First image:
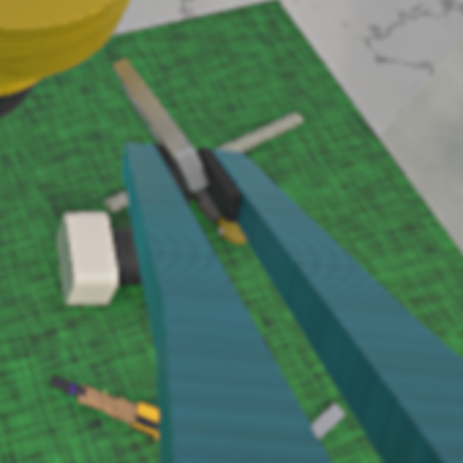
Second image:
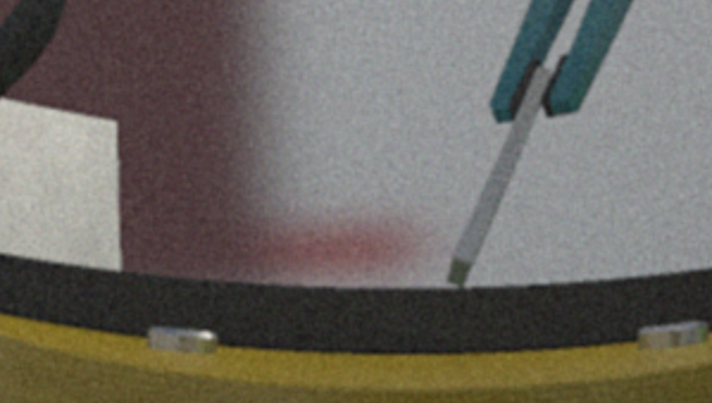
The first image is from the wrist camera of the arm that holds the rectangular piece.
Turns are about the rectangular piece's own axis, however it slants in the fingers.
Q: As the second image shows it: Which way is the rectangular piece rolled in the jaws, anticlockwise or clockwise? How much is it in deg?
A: clockwise, 31°
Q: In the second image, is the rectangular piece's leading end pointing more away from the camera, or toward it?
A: toward
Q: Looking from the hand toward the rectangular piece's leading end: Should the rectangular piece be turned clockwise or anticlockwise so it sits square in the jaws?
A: clockwise
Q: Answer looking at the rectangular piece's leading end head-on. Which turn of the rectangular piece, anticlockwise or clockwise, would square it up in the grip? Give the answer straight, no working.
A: anticlockwise
